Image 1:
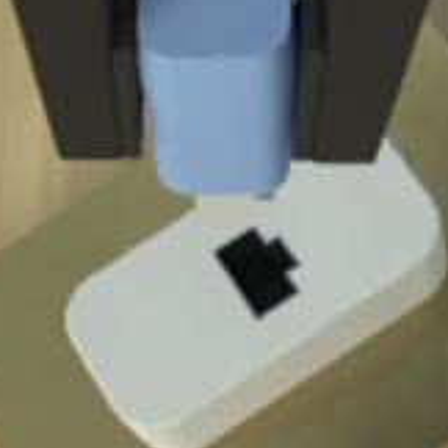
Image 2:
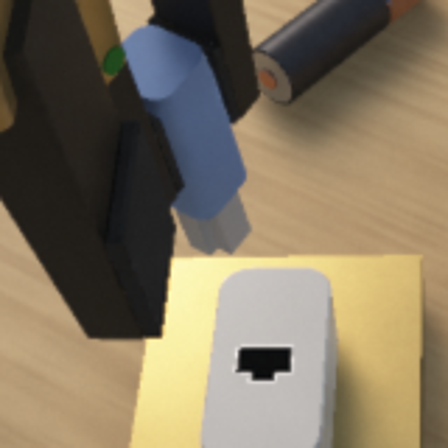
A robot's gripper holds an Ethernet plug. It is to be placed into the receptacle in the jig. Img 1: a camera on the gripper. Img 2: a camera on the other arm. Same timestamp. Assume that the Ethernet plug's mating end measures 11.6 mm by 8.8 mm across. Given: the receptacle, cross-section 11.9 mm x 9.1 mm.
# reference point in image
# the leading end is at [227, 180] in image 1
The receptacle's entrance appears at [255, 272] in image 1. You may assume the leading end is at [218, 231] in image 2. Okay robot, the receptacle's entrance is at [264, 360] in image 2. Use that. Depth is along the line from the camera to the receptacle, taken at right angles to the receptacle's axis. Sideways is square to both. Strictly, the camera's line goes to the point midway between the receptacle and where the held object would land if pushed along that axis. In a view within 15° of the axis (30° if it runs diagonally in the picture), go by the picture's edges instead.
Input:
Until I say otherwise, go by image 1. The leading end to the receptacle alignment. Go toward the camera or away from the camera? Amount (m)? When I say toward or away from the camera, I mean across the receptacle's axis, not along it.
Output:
Away, 0.003 m

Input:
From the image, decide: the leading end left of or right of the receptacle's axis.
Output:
Right

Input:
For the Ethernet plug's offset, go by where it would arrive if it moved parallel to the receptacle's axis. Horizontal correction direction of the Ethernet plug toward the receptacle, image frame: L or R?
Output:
L

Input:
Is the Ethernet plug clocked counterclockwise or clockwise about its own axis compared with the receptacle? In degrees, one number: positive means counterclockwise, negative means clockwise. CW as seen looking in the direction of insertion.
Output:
-32

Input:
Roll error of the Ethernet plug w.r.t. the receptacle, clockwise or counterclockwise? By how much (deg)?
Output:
Clockwise, 32°

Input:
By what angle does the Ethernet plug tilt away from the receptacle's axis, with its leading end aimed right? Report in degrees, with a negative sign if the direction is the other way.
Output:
-8

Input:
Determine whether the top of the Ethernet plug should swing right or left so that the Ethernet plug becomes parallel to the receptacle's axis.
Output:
Left

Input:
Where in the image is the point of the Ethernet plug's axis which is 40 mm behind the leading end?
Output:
[217, 25]

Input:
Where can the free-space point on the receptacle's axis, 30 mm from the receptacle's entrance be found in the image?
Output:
[219, 201]

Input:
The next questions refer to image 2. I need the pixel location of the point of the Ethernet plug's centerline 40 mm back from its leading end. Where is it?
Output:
[164, 94]

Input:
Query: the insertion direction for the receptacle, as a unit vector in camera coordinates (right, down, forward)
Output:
[0.00, 0.61, 0.79]

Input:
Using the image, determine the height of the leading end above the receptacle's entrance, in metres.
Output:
0.043 m

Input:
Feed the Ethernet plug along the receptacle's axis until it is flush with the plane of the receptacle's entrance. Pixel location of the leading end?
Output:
[247, 366]

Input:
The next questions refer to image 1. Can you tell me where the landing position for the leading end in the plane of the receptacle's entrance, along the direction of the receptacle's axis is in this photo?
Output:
[278, 285]

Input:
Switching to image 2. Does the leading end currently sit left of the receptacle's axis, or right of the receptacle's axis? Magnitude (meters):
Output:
Left, 0.004 m
